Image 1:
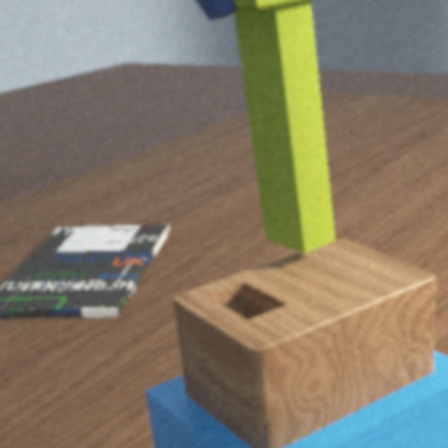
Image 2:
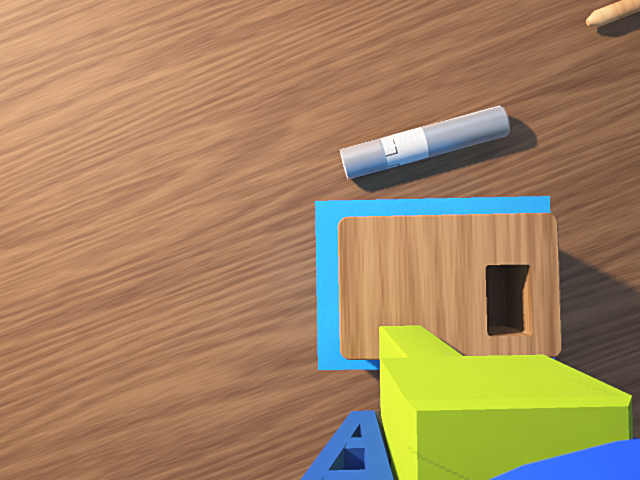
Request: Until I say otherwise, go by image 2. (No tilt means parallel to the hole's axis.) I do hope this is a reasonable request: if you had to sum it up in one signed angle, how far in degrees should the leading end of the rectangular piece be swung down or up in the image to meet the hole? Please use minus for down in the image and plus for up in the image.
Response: -2°
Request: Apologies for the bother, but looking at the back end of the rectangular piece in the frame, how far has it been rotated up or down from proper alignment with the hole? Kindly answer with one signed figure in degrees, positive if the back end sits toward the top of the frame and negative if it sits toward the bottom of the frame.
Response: -2°
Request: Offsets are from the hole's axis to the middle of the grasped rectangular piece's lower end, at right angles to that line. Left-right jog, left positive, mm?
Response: -31.4 mm
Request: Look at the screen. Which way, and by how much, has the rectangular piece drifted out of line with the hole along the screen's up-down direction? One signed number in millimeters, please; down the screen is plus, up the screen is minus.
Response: +16.9 mm
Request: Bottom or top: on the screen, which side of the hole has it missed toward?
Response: bottom
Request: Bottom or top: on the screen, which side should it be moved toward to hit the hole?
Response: top
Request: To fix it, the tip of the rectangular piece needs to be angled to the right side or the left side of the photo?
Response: It needs to be angled to the right side.
